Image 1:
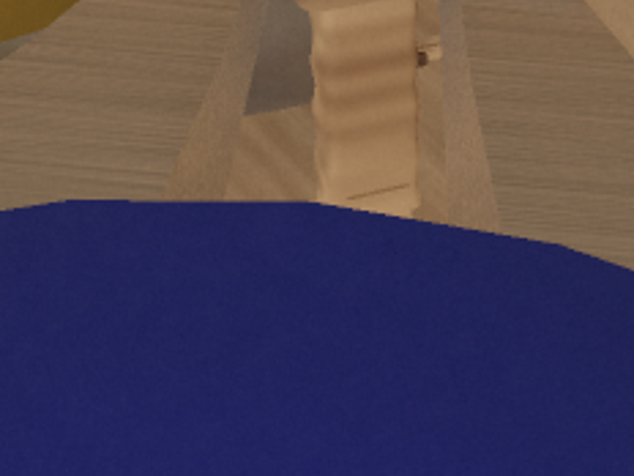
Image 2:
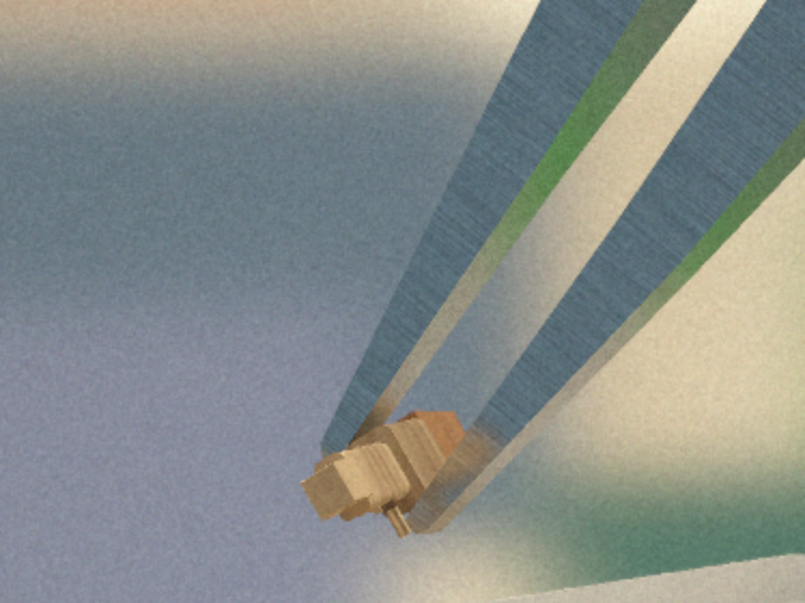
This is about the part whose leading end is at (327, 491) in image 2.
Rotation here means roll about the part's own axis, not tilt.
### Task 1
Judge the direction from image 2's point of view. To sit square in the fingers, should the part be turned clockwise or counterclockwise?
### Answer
counterclockwise
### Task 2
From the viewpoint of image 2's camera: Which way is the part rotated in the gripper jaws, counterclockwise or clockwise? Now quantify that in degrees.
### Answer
24° clockwise
